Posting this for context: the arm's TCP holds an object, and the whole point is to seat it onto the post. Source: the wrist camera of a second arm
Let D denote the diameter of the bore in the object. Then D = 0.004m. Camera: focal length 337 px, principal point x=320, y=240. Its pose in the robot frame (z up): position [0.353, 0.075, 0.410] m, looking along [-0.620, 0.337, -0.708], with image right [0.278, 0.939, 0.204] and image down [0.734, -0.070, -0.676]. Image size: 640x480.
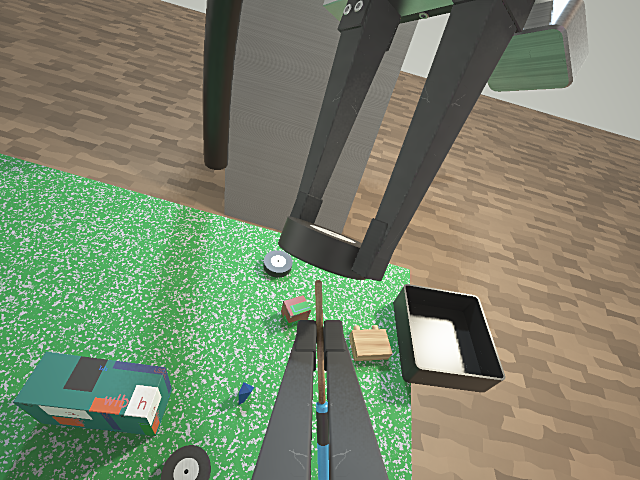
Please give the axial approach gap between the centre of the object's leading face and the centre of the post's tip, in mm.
9 mm

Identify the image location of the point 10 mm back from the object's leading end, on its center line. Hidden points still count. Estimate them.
x=330, y=240

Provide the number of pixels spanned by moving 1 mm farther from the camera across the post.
0.5

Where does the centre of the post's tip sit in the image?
x=318, y=280

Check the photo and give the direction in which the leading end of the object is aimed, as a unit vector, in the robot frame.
[0.52, -0.37, -0.77]

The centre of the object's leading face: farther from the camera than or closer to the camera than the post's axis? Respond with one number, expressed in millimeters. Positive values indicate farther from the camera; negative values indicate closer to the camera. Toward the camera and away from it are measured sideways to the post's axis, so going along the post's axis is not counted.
2

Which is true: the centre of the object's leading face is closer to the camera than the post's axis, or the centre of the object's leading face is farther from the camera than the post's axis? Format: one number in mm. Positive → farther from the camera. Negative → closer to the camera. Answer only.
2

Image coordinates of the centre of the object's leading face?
x=322, y=260

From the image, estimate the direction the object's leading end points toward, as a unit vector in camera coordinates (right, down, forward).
[-0.36, 0.93, 0.10]

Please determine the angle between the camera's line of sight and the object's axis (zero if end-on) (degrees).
81°

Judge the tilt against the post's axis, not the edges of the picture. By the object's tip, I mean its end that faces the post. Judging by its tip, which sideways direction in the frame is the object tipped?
Left

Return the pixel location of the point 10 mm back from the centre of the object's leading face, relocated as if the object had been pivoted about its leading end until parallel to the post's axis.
x=321, y=239

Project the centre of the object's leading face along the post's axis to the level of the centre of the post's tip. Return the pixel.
x=322, y=279
